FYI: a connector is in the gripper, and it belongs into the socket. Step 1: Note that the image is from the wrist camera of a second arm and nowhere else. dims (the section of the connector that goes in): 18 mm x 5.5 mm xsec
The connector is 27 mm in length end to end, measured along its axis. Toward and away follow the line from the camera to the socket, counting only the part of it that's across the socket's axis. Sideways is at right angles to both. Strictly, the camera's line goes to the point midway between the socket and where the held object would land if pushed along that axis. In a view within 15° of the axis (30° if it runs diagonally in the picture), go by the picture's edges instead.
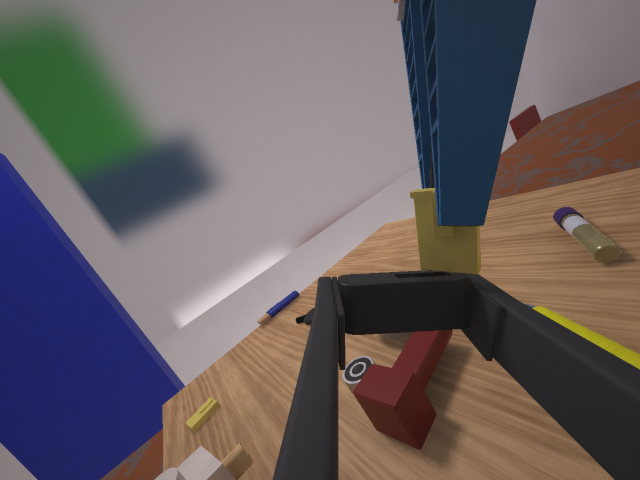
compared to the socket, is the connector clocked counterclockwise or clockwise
clockwise
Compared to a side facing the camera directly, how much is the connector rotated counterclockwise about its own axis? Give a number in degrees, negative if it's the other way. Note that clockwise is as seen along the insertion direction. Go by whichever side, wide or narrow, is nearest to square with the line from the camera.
-16
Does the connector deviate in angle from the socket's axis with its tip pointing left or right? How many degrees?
Right, 3°
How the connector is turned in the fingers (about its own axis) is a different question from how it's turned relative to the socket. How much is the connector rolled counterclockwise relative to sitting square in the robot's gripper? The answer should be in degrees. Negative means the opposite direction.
-28
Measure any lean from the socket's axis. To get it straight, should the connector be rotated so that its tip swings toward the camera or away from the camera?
Toward the camera
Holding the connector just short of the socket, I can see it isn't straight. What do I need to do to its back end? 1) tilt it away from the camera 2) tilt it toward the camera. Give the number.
1
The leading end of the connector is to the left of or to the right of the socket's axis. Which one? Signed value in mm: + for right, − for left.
+8.6
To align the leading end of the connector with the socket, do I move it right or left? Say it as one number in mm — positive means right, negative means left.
-8.6
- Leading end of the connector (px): (449, 269)
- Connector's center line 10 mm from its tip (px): (447, 240)
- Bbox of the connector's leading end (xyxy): [419, 264, 481, 275]
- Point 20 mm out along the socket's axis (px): (421, 216)
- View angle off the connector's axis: 67°
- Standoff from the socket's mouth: 2.0 mm
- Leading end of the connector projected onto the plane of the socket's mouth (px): (449, 275)
